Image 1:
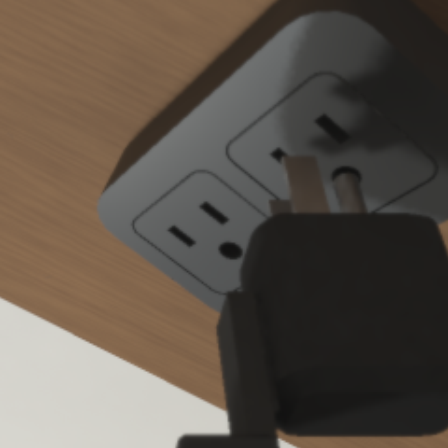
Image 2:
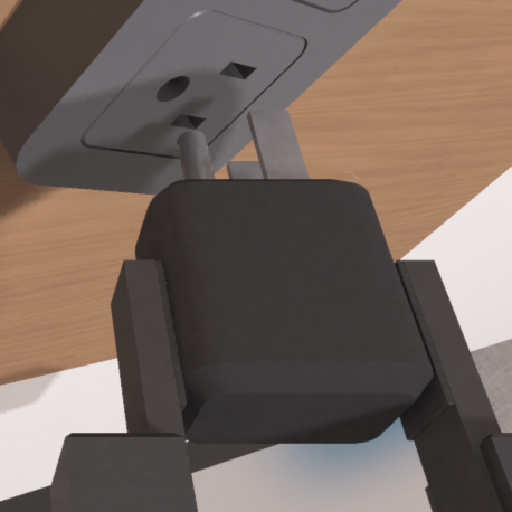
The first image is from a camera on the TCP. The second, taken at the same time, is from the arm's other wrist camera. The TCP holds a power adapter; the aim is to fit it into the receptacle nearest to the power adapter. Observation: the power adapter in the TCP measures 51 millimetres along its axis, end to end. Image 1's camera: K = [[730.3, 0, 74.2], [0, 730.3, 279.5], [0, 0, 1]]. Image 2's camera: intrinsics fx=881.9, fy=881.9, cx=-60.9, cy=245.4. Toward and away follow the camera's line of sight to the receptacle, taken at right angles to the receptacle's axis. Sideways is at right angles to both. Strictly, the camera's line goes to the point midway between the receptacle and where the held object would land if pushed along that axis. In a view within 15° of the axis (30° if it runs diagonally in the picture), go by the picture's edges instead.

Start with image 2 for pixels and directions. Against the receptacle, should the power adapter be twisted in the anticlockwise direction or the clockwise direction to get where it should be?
clockwise

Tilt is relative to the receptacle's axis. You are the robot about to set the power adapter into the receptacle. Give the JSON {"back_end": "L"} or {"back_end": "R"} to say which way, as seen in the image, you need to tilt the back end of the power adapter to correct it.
{"back_end": "R"}

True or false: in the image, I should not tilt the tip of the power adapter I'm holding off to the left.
False

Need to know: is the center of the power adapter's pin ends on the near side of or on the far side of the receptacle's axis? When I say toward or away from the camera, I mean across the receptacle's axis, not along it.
Far side

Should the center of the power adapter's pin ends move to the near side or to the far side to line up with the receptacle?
Near side

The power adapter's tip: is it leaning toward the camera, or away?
away

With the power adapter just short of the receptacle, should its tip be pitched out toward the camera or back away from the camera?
Out toward the camera
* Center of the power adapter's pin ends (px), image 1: (315, 179)
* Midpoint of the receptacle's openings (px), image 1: (326, 160)
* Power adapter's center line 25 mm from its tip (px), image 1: (341, 281)
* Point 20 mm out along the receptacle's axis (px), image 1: (311, 225)
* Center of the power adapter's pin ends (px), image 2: (225, 137)
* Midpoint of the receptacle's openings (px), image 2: (194, 93)
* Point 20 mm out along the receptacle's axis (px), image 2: (255, 182)
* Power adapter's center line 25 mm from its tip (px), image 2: (255, 259)
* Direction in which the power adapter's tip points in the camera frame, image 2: [0.00, -0.82, 0.58]
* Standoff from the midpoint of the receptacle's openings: 9.1 mm
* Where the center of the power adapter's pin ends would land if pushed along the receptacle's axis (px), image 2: (198, 99)
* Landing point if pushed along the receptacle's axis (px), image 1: (322, 151)
